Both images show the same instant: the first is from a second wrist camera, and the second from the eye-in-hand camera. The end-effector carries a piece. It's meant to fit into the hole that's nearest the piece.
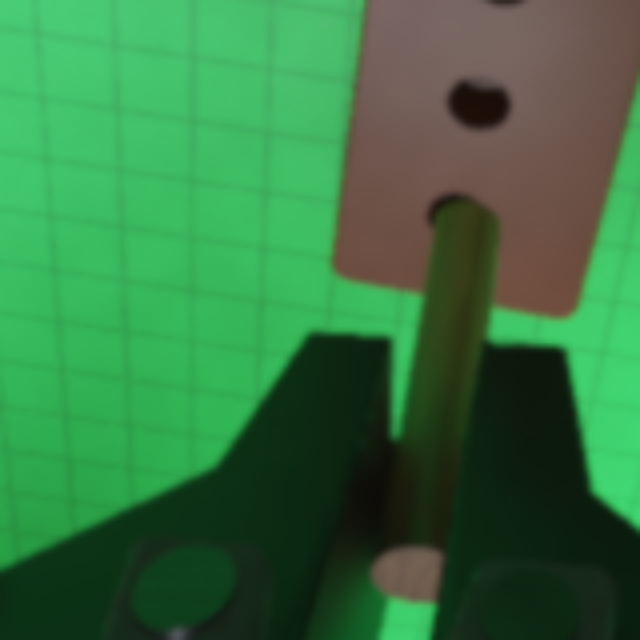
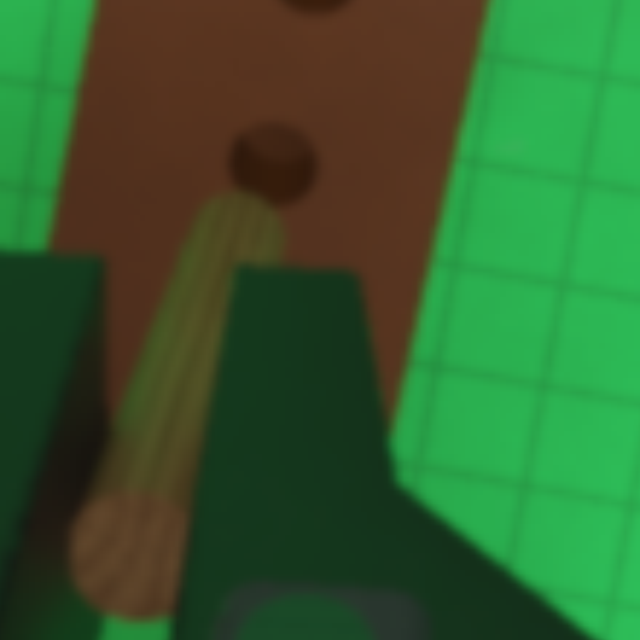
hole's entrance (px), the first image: (479, 103)
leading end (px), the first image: (468, 226)
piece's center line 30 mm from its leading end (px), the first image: (421, 558)
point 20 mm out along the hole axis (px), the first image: (450, 237)
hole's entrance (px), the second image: (273, 164)
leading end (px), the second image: (237, 237)
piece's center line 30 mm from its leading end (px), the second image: (141, 539)
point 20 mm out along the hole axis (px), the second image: (243, 308)
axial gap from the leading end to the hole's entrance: 16 mm
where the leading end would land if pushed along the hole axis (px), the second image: (262, 134)
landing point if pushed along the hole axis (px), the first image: (487, 123)

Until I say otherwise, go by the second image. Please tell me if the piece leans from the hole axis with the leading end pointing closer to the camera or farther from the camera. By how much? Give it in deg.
farther, 2 degrees

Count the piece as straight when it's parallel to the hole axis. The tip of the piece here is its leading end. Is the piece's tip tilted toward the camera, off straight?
No.

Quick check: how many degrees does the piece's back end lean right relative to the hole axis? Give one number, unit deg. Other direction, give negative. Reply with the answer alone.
-2

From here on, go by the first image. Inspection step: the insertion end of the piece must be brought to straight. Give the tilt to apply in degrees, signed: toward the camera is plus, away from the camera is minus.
-2°

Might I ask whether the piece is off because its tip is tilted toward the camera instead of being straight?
Yes
